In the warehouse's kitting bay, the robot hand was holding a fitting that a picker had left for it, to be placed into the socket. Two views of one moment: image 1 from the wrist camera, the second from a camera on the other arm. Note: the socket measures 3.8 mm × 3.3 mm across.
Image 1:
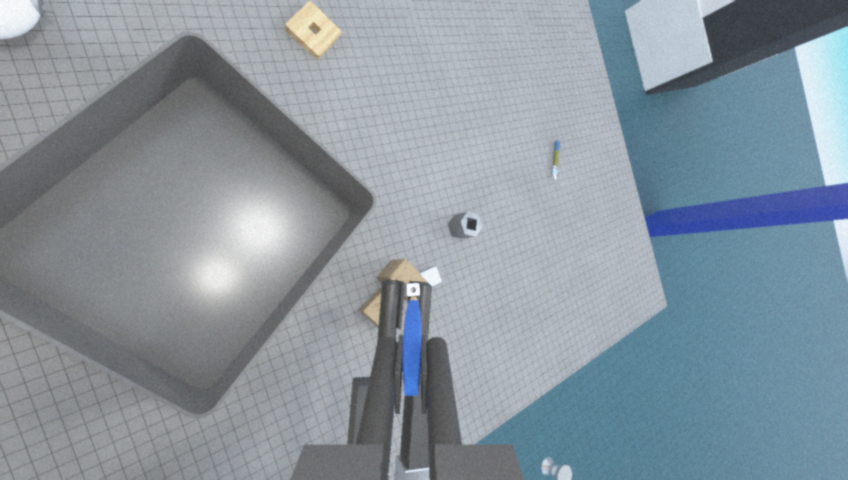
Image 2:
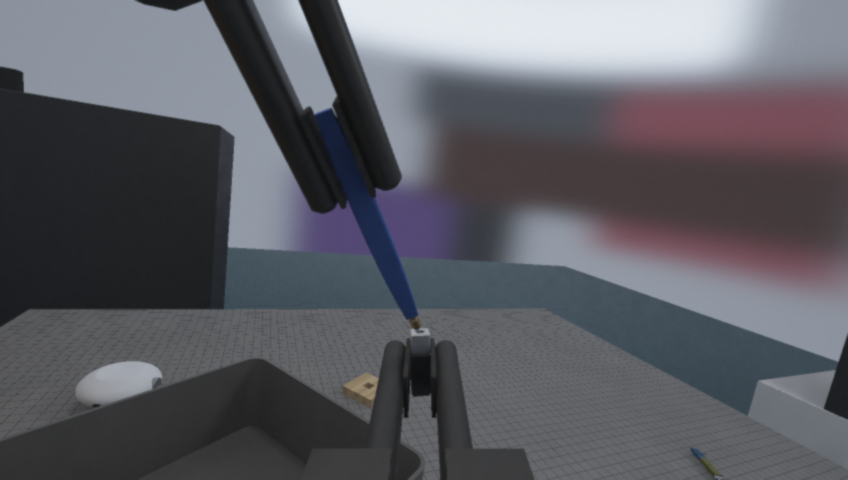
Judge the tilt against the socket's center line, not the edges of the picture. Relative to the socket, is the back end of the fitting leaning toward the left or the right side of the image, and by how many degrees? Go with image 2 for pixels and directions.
Toward the left side, 18 degrees
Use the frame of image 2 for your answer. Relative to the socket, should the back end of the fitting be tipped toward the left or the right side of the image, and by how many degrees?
Toward the right side, 18 degrees
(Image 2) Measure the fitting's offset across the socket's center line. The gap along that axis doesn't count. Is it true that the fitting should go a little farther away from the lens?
Yes
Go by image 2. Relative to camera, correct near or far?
Far
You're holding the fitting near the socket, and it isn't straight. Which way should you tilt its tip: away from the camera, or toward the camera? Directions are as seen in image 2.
toward
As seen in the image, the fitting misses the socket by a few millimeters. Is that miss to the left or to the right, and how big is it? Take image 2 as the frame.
To the left, 1.0 mm
